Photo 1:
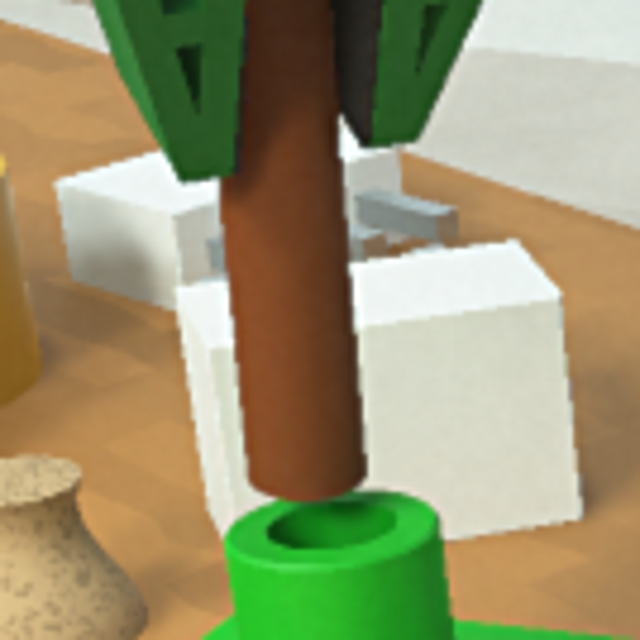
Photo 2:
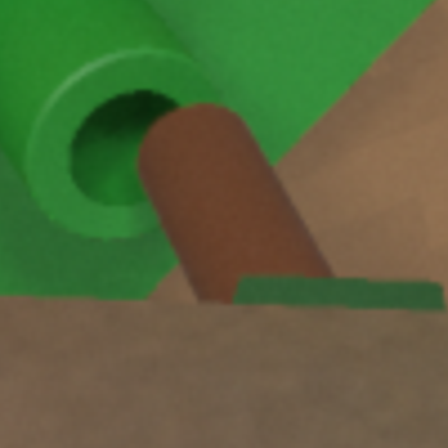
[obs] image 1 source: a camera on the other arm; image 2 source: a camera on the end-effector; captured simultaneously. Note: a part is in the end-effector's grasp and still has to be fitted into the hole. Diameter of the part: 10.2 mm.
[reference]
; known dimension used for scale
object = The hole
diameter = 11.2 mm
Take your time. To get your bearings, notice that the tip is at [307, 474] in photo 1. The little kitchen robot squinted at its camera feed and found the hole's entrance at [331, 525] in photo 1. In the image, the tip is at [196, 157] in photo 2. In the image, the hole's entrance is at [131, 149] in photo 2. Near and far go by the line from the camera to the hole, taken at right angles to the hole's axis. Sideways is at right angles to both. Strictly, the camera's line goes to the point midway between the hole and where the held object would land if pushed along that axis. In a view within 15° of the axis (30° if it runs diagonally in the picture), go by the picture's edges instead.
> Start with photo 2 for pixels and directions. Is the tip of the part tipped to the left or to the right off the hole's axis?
Right
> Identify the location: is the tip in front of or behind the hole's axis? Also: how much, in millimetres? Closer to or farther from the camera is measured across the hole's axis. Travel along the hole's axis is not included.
2.3 mm behind
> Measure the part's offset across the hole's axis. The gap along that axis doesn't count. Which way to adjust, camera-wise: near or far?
Near.
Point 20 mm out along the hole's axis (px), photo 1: [300, 297]
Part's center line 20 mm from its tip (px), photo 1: [287, 254]
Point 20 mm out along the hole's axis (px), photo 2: [227, 279]
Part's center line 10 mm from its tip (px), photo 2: [230, 222]
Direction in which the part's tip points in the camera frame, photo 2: [-0.33, -0.64, 0.69]
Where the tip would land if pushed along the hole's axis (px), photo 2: [181, 138]
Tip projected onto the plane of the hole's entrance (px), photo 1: [312, 509]
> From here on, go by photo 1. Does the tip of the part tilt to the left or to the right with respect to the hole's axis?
Left
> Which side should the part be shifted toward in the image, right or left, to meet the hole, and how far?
Right, 1.4 mm
